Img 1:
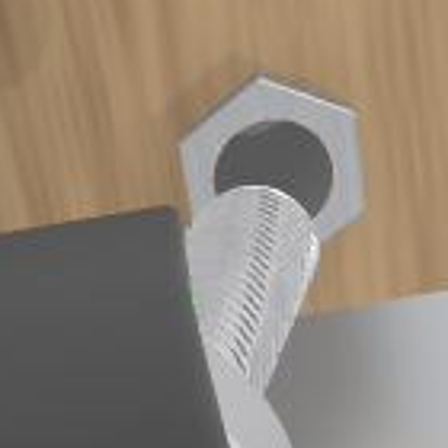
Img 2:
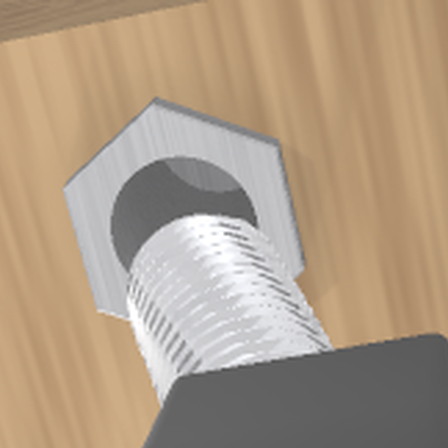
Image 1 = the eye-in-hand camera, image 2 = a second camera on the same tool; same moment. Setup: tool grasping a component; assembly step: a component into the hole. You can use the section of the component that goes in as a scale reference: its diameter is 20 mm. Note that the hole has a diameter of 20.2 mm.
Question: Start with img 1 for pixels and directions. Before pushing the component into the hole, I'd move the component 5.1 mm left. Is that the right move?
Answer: Not yet. That move goes the wrong way. Tilt the component's back end 12 deg right and 7 deg to the far side, pivoting on its leading end. Shift the component 5.1 mm right. Then slide it straight in.
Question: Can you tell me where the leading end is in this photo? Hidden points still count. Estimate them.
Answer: (255,246)
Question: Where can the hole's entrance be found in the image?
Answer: (273,178)
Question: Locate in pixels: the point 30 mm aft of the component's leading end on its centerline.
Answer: (218,311)
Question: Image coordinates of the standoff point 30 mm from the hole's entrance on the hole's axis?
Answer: (289,242)
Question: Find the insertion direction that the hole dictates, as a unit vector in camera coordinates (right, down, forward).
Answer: [0.00, -0.50, 0.87]
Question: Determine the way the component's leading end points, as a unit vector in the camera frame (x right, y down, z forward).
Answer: [0.24, -0.43, 0.87]
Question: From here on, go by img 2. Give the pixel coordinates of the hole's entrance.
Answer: (184,231)
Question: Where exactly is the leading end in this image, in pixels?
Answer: (204,289)
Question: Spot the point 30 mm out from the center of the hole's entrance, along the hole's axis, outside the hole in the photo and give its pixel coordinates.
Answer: (163,300)
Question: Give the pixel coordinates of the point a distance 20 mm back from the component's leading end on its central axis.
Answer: (235,353)
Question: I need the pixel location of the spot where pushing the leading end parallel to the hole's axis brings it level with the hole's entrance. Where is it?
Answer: (221,223)
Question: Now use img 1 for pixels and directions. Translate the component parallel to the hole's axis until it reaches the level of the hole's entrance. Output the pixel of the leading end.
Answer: (243,184)
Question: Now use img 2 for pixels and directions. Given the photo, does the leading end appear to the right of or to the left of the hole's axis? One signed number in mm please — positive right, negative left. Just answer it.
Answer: 4.4
